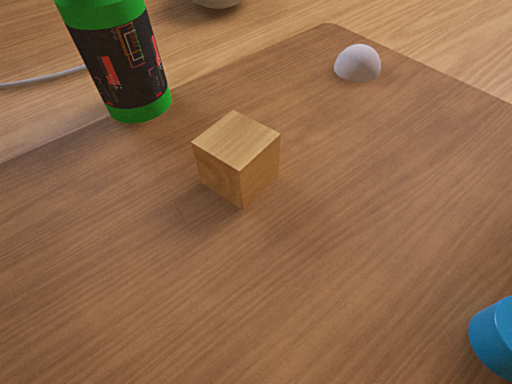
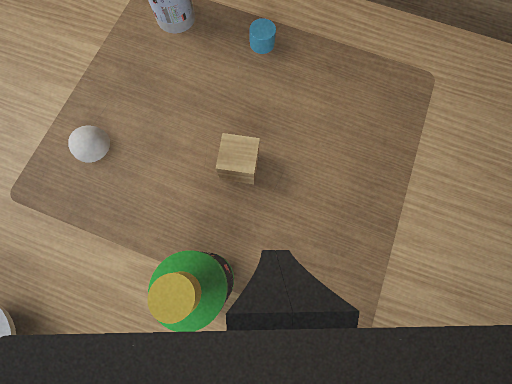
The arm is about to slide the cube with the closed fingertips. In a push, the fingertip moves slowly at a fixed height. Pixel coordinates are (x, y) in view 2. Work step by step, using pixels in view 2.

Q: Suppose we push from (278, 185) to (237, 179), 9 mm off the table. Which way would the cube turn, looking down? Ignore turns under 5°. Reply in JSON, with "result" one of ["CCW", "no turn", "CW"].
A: Center of mass: (238, 159)
Looking along the push, its line passes 19 mm left of the center of mass.
Pushing on the left turns it clockwise.
Answer: {"result": "CW"}
